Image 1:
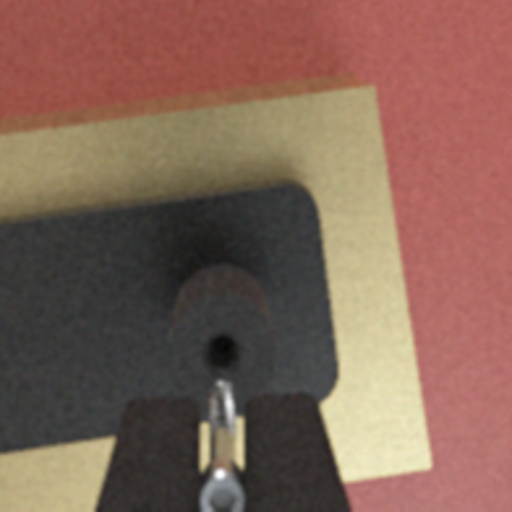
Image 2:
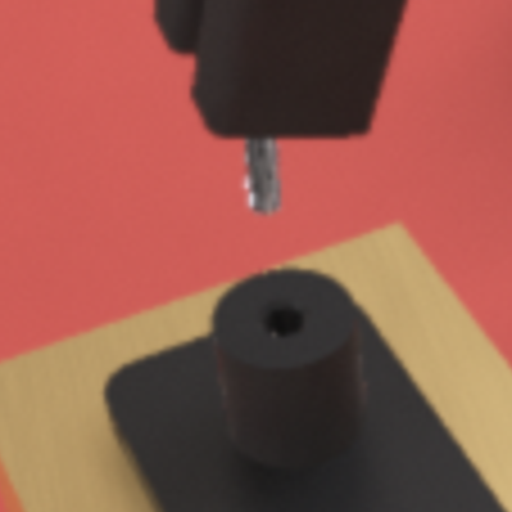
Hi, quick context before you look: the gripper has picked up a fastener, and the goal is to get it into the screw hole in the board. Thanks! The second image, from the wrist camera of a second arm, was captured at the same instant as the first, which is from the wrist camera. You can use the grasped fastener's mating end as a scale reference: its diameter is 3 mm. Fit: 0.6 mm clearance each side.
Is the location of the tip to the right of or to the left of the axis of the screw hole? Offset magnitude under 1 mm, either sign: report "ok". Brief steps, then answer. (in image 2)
Tip at [265, 205], screw hole at [283, 316]
Gap along the axis ≈ 14.0 mm
Pushed straight in, it lands at [280, 317]
Its miss has a component of 3.3 px to the left
Scale that way ≈ 10.29 px/mm
Offset = 3.3 / 10.29 = 0.3 mm
So: ok
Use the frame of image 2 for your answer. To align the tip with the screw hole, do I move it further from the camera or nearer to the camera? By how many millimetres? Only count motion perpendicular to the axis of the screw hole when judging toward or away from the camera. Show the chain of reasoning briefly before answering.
Image 2: tip at [265, 205], screw hole at [283, 316]
Image 1: tip at [222, 394], screw hole at [222, 353]
Let g be the gap along the axis, d the offset away from image 2's camera, and s the offset to the right in image 2
s ≈ -0.3 mm
In image 2 it looks 10.3 mm out along the axis: 0.74 g + 0.68 d = 10.3
In image 1 it looks 0.0 mm across the axis (right is positive): 0.98 d - 0.21 s = 0.0
Solving: g = 14.0 mm, d = -0.1 mm
So: 0.1 mm further
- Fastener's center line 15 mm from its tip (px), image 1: [222, 462]
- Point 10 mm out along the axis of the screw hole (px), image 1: [222, 384]
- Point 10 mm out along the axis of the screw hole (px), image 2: [273, 238]
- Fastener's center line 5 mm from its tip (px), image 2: [262, 161]
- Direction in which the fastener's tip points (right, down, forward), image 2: [0.02, 0.65, 0.76]
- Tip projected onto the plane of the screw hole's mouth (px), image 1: [222, 351]
